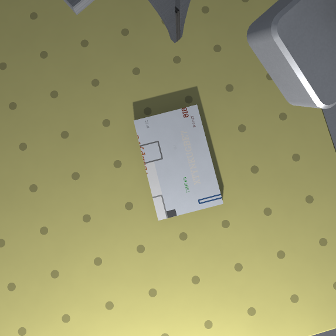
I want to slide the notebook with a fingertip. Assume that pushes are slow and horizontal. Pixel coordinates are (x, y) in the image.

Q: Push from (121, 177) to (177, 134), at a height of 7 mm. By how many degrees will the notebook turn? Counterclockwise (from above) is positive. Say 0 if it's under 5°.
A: -35
